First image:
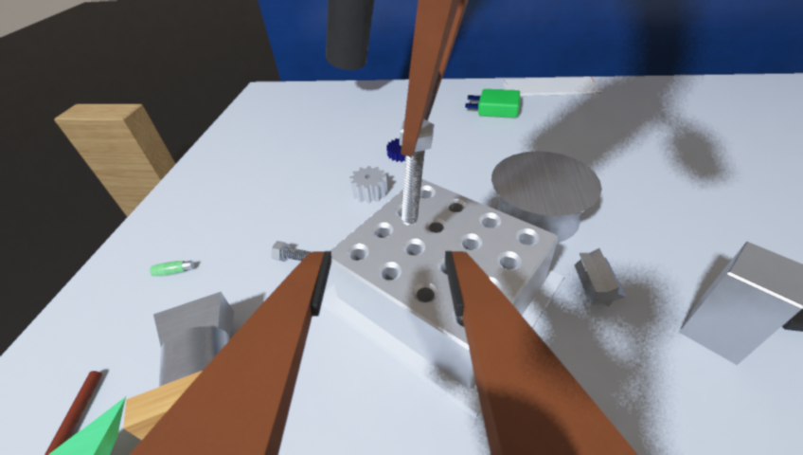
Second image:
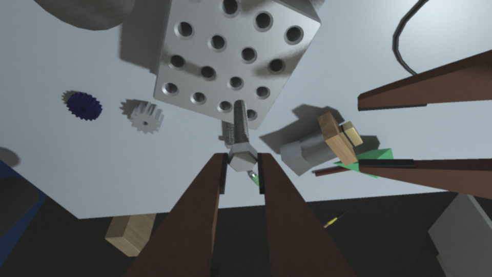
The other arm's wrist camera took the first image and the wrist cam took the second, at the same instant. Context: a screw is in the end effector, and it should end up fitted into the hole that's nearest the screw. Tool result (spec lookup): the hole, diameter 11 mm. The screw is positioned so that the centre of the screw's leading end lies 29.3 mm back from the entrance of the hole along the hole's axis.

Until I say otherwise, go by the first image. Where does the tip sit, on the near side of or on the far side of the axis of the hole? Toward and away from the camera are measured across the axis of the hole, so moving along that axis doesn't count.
near side
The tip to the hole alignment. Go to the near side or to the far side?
far side
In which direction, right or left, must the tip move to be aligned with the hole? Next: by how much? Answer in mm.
right, 1.8 mm
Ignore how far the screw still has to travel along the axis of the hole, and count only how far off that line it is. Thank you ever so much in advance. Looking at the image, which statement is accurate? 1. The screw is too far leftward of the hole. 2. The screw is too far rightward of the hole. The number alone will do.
1
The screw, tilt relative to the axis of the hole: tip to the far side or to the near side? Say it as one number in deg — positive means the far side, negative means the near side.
5.0
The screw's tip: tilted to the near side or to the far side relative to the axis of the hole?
far side
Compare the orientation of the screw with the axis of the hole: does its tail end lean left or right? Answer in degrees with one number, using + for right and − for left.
6.0
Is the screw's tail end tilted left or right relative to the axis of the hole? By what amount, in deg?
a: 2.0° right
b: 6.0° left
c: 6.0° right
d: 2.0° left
c
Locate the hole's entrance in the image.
(414, 247)
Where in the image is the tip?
(409, 219)
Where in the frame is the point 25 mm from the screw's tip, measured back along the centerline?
(412, 189)
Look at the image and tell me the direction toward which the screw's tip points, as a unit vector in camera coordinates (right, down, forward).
[-0.03, 0.65, 0.76]
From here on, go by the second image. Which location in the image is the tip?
(239, 104)
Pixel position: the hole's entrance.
(235, 83)
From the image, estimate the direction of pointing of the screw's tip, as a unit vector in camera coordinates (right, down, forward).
[-0.05, -0.61, 0.79]
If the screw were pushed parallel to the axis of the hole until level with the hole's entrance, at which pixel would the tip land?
(240, 84)
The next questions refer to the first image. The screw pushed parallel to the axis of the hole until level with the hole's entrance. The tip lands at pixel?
(411, 251)
